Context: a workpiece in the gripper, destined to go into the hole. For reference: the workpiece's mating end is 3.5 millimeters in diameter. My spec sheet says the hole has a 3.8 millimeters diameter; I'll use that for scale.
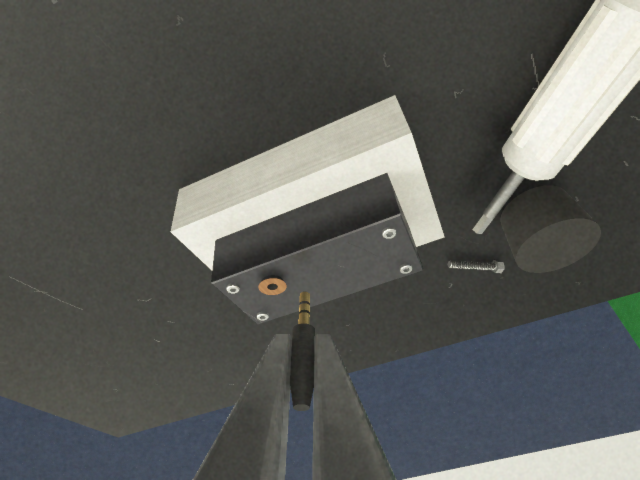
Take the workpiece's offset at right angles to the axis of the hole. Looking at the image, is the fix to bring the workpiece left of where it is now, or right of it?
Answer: The fix is to bring it left.
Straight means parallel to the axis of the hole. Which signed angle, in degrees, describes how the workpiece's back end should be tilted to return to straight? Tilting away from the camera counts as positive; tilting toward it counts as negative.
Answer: +2°
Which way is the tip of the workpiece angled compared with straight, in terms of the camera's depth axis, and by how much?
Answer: Away from the camera, 2°
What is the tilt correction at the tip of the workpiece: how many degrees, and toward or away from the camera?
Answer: 2° toward the camera
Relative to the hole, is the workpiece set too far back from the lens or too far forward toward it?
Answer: Too far forward toward the lens, 2 mm.
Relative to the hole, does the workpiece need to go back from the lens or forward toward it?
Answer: Back from the lens, 2 mm.
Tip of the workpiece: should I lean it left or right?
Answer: Left.
